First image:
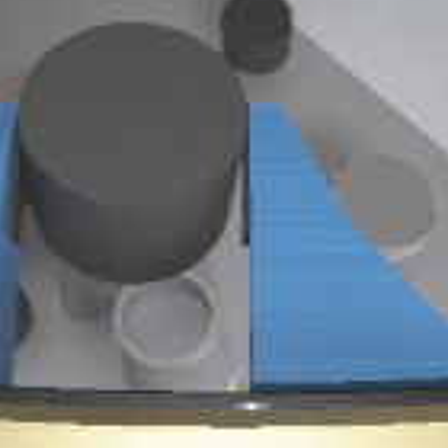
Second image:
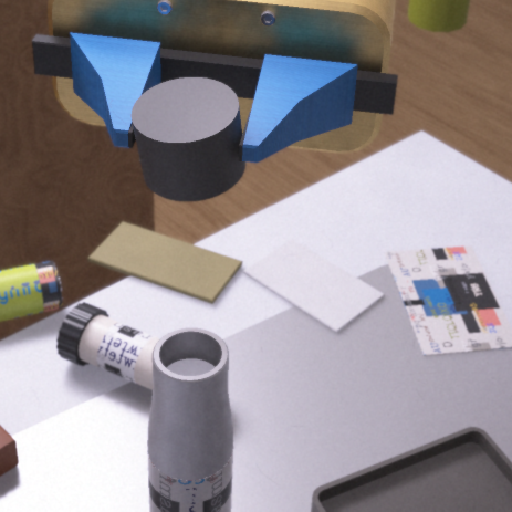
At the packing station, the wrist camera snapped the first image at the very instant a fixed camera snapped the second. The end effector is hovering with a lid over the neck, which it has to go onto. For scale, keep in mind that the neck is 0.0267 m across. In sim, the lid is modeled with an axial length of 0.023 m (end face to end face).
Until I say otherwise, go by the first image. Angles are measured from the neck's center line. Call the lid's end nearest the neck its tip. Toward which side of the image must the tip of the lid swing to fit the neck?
Right
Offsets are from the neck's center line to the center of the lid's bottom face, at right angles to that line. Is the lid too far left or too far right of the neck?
left
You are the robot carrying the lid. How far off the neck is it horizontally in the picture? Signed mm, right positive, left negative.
-1.3 mm
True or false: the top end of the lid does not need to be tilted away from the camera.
True
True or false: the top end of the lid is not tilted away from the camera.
False
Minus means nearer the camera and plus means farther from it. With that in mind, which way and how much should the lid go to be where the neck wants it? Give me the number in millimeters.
+4.2 mm
